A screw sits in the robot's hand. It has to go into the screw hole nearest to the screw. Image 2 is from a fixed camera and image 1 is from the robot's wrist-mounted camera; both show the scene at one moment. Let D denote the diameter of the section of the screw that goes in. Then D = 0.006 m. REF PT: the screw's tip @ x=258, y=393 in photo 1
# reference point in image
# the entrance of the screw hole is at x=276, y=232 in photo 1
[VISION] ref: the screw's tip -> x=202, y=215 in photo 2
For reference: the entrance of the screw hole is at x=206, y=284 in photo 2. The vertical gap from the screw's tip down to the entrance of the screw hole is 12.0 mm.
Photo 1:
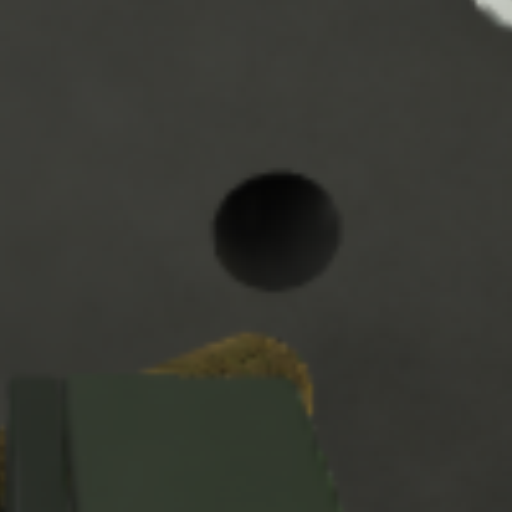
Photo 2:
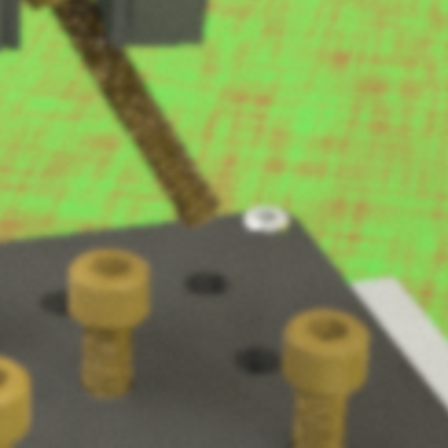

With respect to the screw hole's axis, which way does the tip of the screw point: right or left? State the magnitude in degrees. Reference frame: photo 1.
right, 26 degrees
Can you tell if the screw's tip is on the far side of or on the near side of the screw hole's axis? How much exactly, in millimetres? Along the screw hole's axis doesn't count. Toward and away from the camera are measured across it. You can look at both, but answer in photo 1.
far side, 2.7 mm
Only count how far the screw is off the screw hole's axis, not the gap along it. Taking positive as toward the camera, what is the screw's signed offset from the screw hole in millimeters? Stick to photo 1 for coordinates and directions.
-2.7 mm
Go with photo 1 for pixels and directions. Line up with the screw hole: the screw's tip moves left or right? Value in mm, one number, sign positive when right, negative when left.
2.5
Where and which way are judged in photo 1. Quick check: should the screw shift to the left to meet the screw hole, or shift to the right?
It should shift to the right.
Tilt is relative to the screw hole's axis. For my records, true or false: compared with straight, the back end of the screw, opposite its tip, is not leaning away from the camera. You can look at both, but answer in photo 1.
True
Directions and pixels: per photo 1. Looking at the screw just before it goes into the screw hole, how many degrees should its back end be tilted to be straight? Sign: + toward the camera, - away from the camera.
-21°
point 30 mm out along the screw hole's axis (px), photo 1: x=341, y=509
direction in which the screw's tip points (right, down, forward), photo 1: [0.51, -0.19, 0.84]
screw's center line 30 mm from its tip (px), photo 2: x=81, y=20
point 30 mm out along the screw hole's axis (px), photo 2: x=217, y=76
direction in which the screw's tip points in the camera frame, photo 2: [0.51, 0.81, 0.30]
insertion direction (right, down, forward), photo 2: [-0.04, 0.89, 0.45]
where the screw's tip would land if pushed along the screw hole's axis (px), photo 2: x=198, y=297
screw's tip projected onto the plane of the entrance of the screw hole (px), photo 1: x=238, y=290
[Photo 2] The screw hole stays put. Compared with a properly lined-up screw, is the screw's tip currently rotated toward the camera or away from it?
The tip is rotated 5° toward the camera.
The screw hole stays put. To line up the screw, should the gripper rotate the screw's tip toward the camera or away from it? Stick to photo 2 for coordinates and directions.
Rotate the tip 5° away from the camera.
